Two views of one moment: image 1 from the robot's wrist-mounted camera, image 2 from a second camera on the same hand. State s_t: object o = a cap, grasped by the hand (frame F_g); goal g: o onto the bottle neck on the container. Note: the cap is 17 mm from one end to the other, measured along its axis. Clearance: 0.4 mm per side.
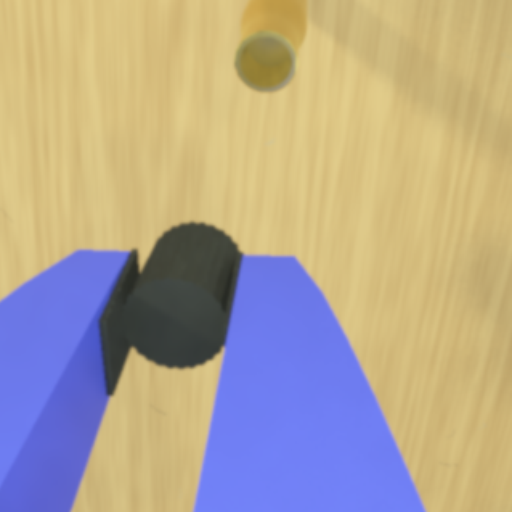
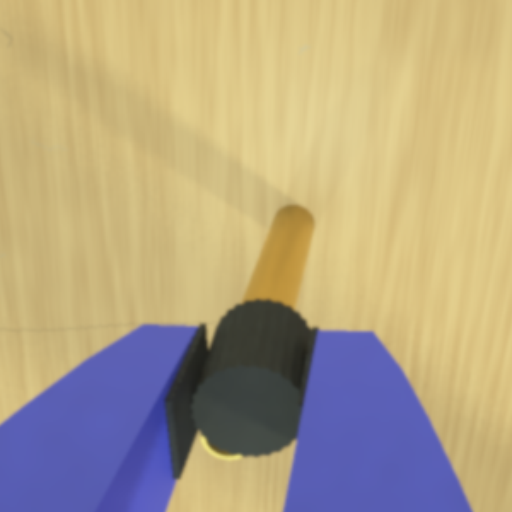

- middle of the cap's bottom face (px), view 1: (197, 263)
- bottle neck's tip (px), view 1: (265, 62)
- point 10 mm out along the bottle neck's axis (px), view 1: (262, 80)
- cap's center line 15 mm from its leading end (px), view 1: (177, 317)
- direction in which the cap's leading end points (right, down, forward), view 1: [0.05, -0.38, 0.92]
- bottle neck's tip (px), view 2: (227, 438)
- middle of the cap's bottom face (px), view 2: (264, 341)
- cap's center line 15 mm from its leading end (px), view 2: (250, 404)
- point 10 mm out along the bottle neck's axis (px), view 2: (215, 476)
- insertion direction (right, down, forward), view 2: [0.01, -0.40, 0.92]
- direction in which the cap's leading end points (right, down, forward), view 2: [-0.02, -0.43, 0.90]
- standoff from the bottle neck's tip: 13.3 mm
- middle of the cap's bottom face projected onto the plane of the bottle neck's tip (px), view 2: (276, 299)
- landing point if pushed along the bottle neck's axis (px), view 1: (208, 223)
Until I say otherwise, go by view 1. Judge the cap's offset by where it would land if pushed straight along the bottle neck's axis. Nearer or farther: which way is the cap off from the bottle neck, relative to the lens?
Farther
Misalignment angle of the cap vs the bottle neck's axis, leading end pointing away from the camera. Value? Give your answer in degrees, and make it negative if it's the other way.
1
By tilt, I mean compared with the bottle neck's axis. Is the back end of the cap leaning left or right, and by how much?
Left, 3°
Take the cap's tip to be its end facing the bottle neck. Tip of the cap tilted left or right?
Right
